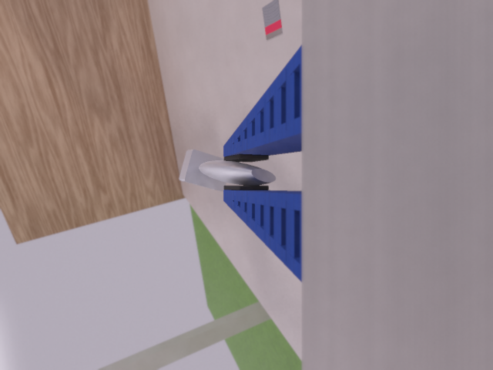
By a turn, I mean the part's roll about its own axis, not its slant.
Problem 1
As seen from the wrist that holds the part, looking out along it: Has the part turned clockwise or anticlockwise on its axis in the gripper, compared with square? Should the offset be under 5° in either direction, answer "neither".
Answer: Clockwise

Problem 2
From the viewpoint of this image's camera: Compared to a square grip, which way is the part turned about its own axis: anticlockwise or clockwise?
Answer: Clockwise
